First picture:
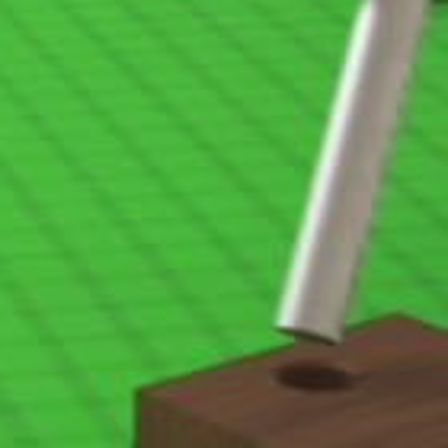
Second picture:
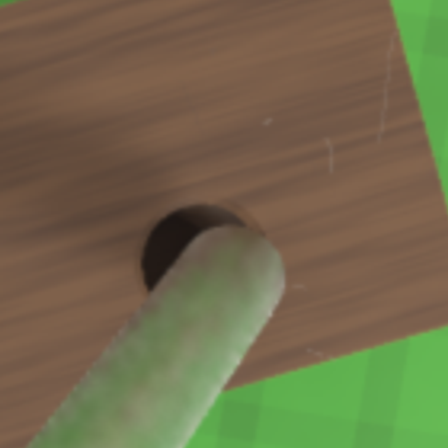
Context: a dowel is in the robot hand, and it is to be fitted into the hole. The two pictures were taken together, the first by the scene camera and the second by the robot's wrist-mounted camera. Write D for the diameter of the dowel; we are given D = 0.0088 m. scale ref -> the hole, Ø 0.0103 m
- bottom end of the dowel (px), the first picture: (306, 335)
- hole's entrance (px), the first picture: (318, 375)
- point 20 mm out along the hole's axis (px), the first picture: (325, 230)
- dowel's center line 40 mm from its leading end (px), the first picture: (383, 43)
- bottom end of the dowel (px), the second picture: (232, 276)
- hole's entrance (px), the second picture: (202, 263)
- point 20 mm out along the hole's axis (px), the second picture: (258, 251)
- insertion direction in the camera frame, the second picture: [0.00, -0.05, 1.00]
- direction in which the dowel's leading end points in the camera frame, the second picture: [0.41, -0.38, 0.83]
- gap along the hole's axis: 5.3 mm
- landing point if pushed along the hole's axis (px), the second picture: (218, 278)
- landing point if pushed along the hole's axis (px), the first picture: (304, 373)

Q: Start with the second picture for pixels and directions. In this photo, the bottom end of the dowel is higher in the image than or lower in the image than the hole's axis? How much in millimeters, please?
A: lower, 1.3 mm

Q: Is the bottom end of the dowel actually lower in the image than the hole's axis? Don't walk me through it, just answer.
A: yes

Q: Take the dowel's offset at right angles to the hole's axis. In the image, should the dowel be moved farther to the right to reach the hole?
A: No

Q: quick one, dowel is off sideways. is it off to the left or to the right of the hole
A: to the right

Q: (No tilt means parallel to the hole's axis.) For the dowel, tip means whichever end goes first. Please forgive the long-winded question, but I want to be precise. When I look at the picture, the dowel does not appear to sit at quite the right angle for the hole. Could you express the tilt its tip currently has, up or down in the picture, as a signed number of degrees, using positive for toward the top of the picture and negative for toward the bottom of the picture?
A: +20°

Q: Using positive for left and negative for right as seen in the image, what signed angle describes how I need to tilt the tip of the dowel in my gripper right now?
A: 24°

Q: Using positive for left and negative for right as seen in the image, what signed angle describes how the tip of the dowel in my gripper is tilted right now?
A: -24°

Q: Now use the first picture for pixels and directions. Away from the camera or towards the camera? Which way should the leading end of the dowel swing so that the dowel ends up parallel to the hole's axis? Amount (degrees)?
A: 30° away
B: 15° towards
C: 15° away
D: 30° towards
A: A

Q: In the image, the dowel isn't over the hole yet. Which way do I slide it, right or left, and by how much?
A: Right, 1.8 mm

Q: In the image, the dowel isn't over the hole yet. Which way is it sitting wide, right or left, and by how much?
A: Left, 1.8 mm
